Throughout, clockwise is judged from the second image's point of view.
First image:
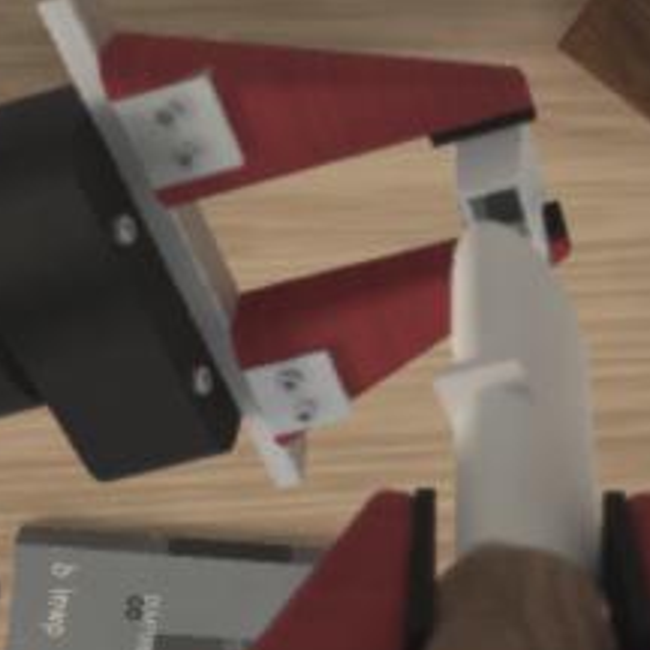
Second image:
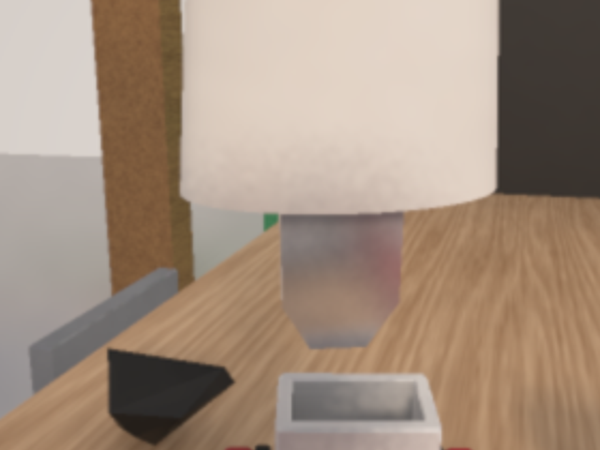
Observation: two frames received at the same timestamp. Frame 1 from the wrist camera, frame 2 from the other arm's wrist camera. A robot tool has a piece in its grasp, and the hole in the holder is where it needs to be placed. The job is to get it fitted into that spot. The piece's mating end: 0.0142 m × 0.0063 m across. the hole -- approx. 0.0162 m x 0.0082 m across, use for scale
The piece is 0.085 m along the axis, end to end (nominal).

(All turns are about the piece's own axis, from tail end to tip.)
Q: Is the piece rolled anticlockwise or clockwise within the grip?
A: anticlockwise

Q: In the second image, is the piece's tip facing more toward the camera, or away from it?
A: away

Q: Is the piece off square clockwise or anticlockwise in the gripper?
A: anticlockwise
